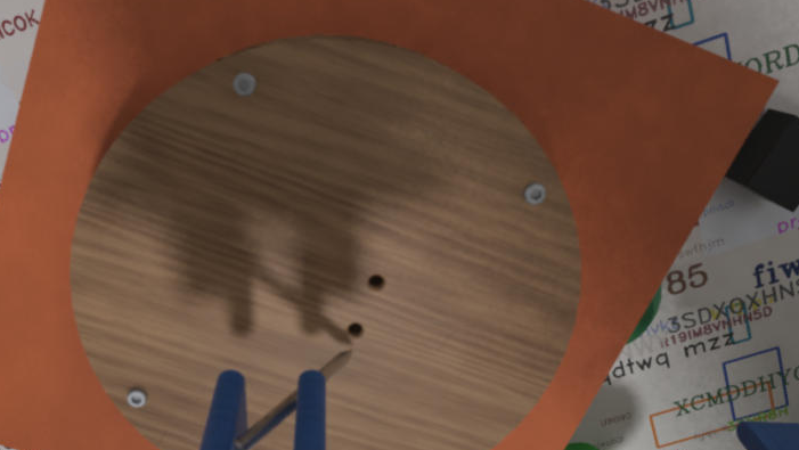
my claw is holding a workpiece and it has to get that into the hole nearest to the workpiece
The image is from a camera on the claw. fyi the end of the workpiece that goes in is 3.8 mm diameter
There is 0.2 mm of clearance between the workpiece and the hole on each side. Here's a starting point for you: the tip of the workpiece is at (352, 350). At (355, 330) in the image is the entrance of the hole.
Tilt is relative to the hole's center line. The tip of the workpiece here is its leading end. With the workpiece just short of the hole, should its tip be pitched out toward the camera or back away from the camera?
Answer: Out toward the camera
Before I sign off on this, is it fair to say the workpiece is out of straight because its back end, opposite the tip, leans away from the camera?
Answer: No
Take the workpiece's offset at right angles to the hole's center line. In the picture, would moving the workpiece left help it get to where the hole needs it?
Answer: No
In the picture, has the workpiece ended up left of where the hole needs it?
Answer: Yes
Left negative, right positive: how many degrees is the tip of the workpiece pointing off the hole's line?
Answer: 30°
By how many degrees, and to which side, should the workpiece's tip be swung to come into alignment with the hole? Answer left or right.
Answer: 30 degrees, left
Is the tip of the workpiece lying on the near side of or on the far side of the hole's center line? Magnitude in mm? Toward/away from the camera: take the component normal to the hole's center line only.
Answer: far side, 5 mm
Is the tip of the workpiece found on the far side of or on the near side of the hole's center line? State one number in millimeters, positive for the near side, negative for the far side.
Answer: -5
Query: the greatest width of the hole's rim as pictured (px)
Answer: 15 px
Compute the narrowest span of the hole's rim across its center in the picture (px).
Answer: 13 px
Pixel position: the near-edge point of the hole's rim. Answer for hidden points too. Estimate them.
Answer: (354, 324)
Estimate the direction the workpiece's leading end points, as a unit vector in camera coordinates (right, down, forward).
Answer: [0.51, -0.19, 0.84]
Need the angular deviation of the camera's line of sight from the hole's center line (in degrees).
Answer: 30°
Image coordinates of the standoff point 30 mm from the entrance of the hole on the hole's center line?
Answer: (361, 393)
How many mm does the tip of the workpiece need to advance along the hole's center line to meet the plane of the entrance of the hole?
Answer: 2 mm
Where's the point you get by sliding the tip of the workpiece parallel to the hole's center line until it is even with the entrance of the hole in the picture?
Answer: (352, 346)
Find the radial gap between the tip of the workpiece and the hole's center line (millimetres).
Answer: 5 mm
